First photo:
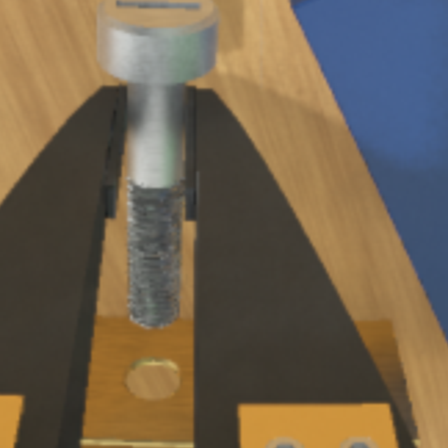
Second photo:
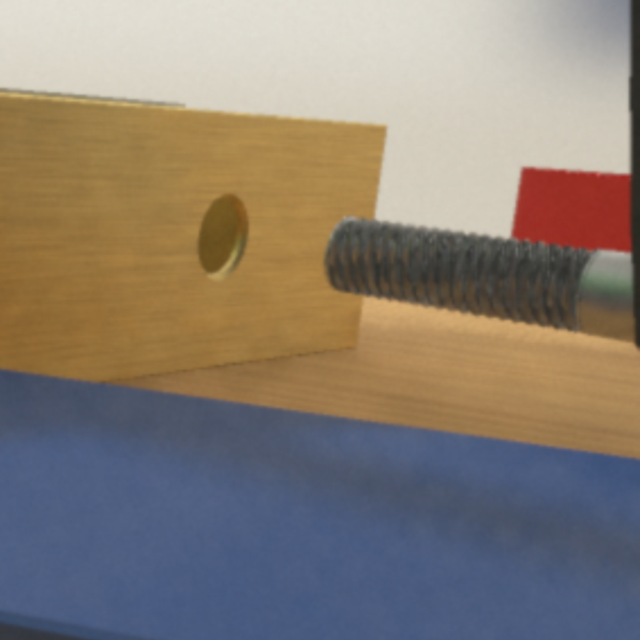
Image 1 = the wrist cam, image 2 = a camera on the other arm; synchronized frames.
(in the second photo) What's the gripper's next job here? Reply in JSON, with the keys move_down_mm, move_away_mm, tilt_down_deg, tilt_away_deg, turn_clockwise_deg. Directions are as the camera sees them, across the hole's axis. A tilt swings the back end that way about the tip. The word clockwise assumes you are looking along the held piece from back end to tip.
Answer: {"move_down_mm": 0.2, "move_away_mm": 0.0, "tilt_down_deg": 0, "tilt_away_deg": 0, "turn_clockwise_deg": 0}

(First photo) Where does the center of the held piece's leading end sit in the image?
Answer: [153, 311]

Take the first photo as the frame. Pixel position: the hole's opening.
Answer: [152, 378]

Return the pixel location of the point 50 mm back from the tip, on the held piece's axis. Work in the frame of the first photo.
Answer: [156, 119]

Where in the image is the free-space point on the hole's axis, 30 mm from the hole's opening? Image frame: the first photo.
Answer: [153, 282]

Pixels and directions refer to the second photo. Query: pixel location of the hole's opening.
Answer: [223, 237]

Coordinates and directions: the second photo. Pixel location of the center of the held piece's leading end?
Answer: [342, 253]

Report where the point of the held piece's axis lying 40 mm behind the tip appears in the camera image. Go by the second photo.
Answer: [612, 295]

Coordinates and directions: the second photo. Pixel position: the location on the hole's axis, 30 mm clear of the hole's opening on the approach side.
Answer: [393, 263]

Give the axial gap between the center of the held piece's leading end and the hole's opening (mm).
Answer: 21.5 mm

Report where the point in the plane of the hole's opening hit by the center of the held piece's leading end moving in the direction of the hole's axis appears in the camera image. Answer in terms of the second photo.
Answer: [223, 235]

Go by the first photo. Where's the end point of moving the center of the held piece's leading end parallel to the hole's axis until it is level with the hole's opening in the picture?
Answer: [152, 378]
